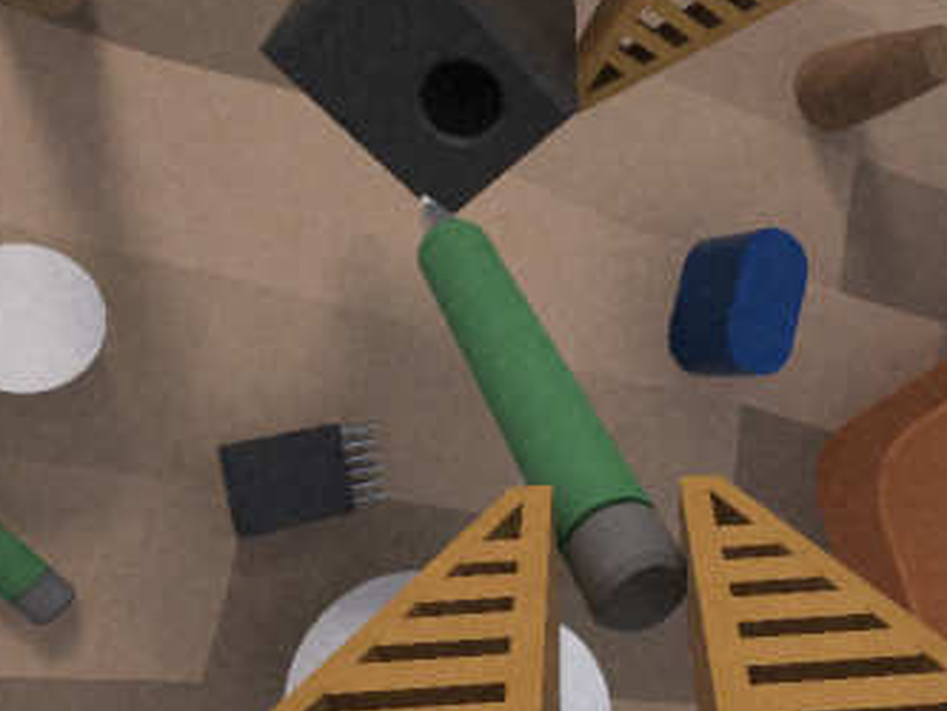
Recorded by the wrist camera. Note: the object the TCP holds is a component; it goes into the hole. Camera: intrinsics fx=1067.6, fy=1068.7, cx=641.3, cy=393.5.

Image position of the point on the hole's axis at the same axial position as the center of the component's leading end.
[461, 103]
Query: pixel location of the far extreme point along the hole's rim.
[453, 139]
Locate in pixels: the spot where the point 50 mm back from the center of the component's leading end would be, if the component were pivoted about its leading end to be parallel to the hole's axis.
[380, 388]
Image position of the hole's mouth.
[461, 102]
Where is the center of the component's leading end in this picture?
[424, 198]
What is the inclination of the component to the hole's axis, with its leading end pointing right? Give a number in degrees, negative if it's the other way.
-19
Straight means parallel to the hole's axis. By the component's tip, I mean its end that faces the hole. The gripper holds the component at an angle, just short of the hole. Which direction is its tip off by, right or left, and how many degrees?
Left, 19 degrees
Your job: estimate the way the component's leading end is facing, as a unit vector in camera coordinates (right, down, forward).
[-0.39, -0.56, 0.73]
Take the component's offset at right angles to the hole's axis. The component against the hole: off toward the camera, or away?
away
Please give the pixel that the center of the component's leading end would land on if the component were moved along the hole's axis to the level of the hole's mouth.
[424, 197]
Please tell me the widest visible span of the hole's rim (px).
83 px
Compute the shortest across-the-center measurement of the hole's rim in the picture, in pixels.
76 px
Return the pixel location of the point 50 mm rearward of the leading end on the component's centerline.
[521, 374]
